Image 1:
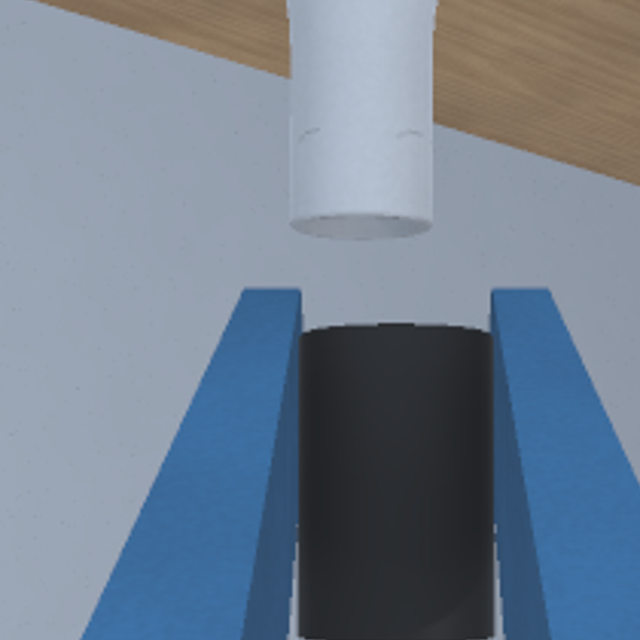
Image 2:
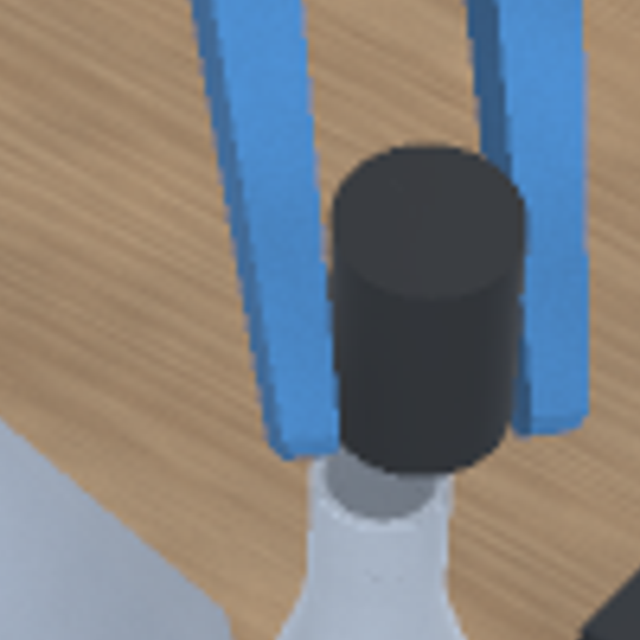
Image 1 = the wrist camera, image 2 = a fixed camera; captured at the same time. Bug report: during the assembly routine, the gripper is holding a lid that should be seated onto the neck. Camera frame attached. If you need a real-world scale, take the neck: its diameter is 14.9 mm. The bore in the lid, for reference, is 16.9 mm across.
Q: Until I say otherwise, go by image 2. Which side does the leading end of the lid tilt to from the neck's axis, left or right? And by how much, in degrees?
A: 0 degrees

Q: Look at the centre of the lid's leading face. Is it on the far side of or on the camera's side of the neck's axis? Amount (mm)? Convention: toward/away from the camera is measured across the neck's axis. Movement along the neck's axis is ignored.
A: Far side, 1.2 mm
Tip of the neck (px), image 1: (361, 228)
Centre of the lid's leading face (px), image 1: (396, 334)
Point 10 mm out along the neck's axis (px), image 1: (360, 323)
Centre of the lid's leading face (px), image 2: (418, 402)
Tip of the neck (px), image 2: (381, 473)
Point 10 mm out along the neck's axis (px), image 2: (384, 416)
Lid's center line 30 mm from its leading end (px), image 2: (429, 223)
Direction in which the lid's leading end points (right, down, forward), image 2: [-0.02, 0.62, 0.79]
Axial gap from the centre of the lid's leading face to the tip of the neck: 11.3 mm
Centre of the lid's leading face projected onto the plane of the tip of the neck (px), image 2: (415, 466)
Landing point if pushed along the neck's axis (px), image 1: (396, 227)
